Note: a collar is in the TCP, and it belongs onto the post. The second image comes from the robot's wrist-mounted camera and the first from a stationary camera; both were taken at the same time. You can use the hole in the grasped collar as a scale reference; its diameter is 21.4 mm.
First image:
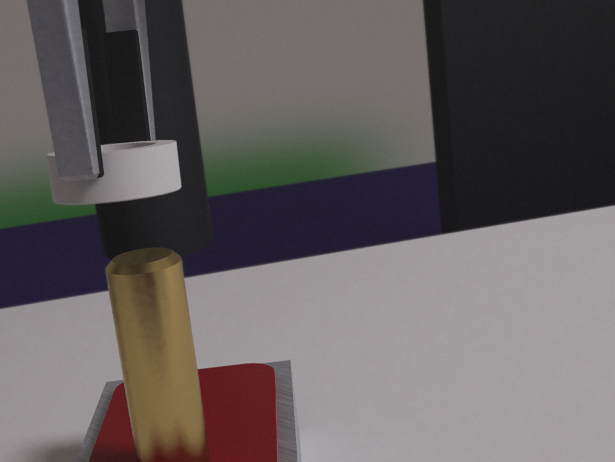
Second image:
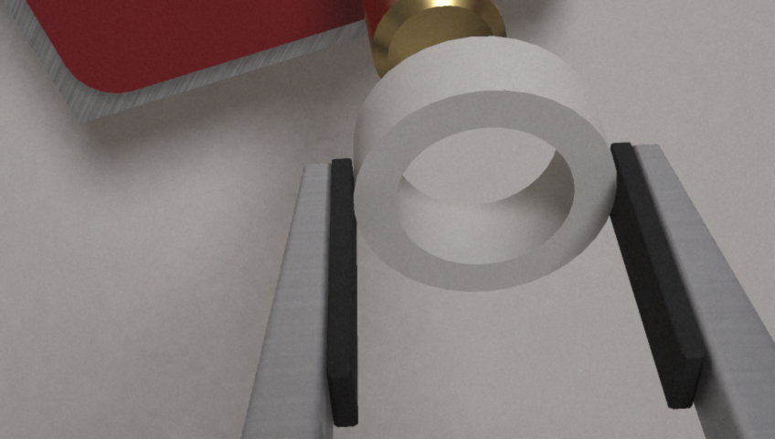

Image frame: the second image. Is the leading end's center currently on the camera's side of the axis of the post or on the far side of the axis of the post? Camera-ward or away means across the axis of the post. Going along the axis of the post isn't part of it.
far side

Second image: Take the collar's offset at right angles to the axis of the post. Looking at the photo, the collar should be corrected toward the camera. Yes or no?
Yes

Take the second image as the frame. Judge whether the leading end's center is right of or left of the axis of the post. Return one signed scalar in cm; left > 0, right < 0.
-0.1

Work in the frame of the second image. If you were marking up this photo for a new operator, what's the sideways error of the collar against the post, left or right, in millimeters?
Right, 1 mm
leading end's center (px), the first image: (117, 194)
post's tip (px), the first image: (142, 255)
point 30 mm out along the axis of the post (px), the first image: (124, 137)
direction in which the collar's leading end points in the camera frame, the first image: [0.09, 0.98, 0.16]
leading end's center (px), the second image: (475, 141)
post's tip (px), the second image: (441, 54)
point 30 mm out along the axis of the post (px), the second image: (482, 191)
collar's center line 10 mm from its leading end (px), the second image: (483, 191)
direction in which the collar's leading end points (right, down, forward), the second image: [-0.03, -0.66, 0.75]
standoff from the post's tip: 1.6 cm
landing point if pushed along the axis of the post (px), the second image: (454, 72)
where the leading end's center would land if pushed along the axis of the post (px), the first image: (128, 258)

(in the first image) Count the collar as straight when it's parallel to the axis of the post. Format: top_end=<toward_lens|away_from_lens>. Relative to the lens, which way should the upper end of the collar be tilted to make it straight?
top_end=toward_lens
